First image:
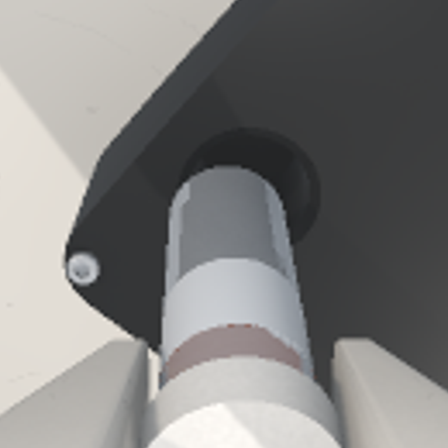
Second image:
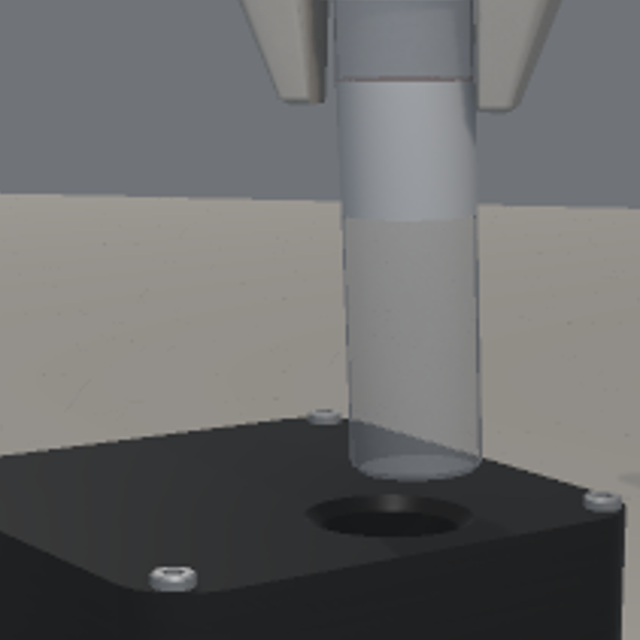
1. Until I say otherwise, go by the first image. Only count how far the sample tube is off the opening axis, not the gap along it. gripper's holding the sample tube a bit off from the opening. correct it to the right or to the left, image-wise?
to the right
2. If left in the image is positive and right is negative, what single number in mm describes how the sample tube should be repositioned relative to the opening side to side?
-3.7 mm
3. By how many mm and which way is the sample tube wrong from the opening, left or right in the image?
3.7 mm left
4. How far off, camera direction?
1.1 mm too far from the camera.
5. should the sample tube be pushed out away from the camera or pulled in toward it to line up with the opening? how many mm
pulled in toward the camera, 1.1 mm
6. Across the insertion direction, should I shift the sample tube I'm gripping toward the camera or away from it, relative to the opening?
I should shift it toward the camera.
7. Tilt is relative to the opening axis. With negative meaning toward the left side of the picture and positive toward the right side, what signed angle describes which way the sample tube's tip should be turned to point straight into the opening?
+2°
